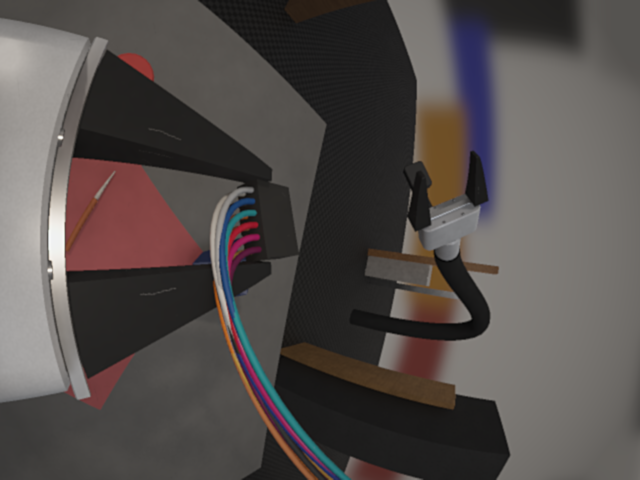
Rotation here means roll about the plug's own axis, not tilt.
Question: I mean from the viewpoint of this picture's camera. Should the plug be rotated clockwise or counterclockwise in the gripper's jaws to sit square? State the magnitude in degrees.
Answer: 11° clockwise

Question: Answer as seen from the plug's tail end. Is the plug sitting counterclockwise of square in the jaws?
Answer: yes

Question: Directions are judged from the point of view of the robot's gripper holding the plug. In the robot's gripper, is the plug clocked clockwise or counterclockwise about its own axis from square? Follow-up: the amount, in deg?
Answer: 11° counterclockwise

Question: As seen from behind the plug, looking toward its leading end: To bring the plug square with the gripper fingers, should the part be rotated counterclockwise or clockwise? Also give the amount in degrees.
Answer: 11° clockwise
